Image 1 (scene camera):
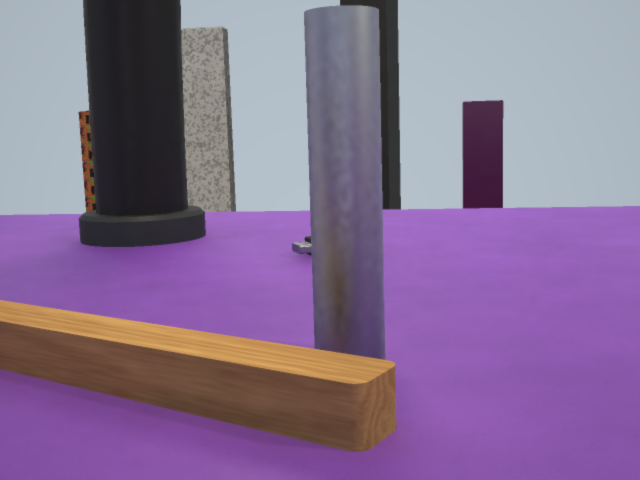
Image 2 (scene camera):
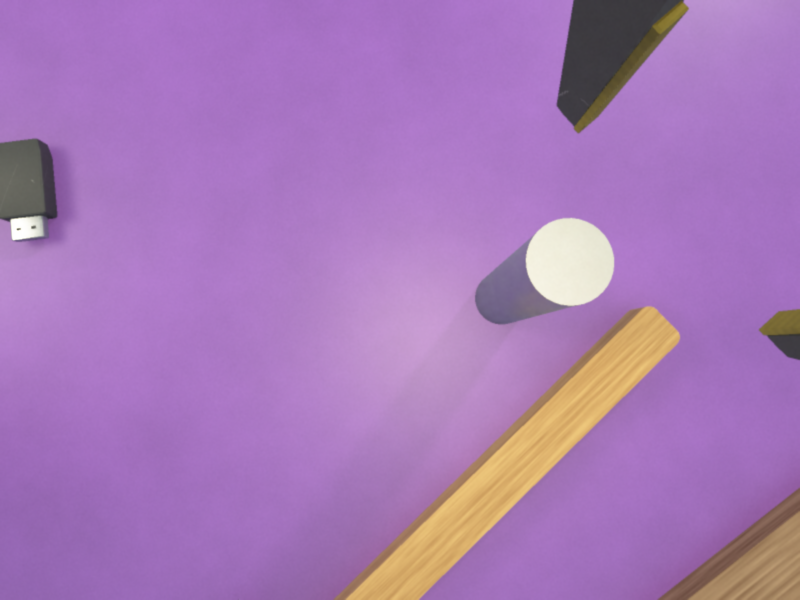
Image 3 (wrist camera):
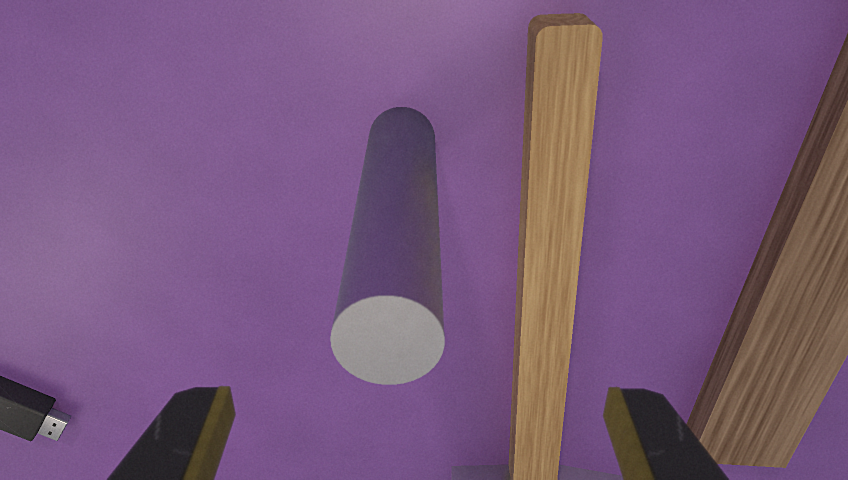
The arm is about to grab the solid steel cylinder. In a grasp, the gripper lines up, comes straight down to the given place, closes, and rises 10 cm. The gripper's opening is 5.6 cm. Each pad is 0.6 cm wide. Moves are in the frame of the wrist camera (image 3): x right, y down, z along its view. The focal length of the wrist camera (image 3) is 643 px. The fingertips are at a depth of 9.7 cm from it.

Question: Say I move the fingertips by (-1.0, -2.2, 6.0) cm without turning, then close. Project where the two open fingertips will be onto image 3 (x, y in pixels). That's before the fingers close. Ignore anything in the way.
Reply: (267, 250) and (496, 251)

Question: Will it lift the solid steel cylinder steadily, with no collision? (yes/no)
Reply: yes
